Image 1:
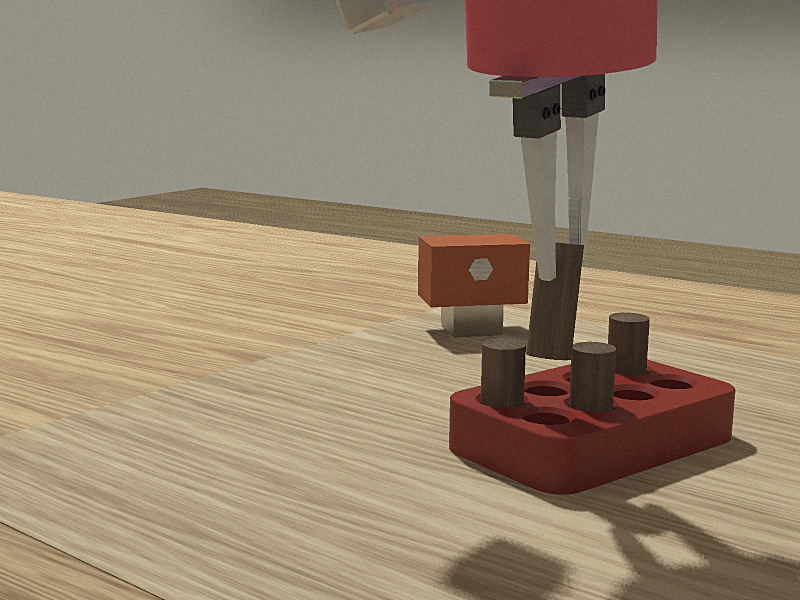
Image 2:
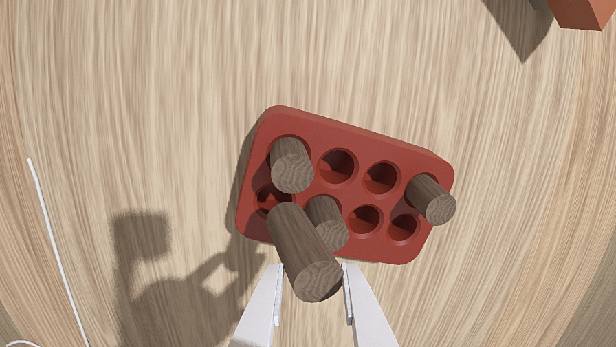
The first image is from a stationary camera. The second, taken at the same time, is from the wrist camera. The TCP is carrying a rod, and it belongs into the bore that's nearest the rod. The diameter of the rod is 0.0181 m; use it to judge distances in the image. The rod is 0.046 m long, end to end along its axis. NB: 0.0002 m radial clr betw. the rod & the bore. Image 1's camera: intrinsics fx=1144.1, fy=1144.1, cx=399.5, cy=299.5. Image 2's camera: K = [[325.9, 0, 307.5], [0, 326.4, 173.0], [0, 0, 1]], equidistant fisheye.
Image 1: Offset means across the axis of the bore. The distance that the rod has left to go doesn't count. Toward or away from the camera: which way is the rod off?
Away from the camera
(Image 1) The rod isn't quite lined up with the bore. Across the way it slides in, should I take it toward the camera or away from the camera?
toward
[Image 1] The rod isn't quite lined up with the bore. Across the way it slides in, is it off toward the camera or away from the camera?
away
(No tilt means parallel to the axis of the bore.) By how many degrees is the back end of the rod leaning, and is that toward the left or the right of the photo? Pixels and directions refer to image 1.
3.9°, toward the right.
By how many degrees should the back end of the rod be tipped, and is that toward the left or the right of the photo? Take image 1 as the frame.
3.9°, toward the left.
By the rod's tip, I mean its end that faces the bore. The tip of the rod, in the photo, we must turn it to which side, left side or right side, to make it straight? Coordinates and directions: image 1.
right
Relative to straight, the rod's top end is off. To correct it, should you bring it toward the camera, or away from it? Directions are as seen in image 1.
toward
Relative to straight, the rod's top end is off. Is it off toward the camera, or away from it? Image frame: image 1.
away
